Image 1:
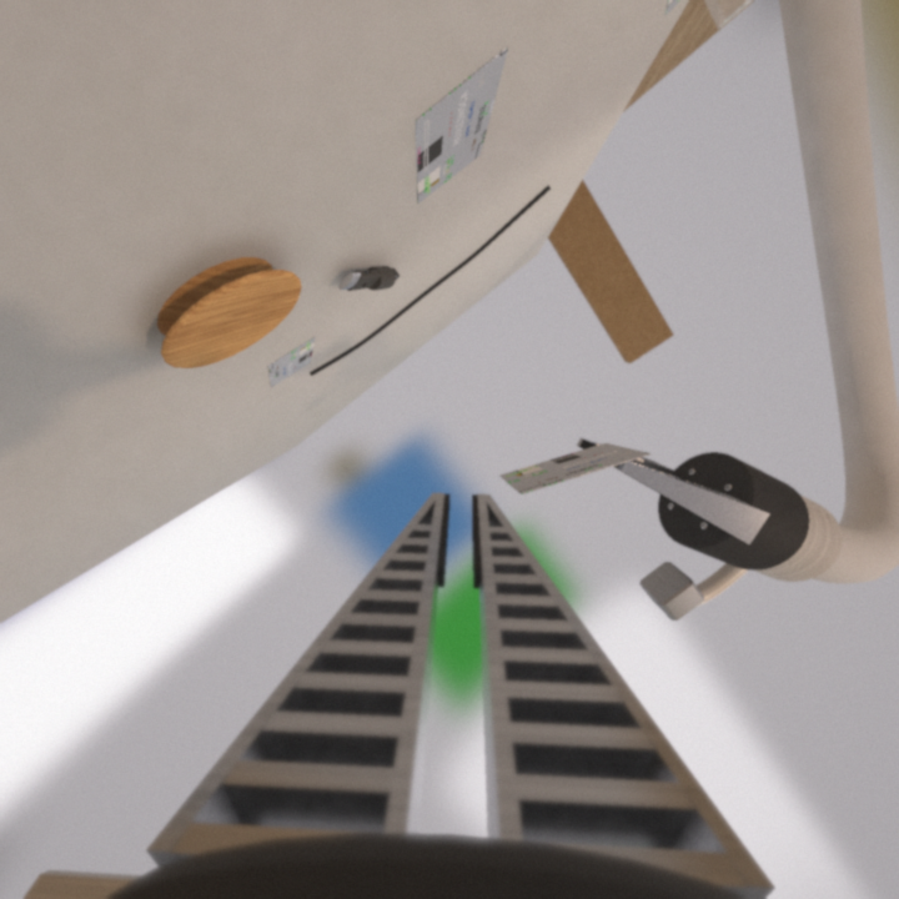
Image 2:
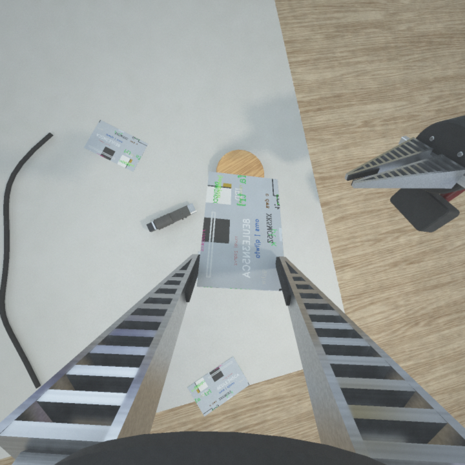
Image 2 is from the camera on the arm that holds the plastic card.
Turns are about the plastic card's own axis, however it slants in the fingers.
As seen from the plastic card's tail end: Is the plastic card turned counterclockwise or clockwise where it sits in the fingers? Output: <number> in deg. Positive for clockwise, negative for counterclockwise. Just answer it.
8
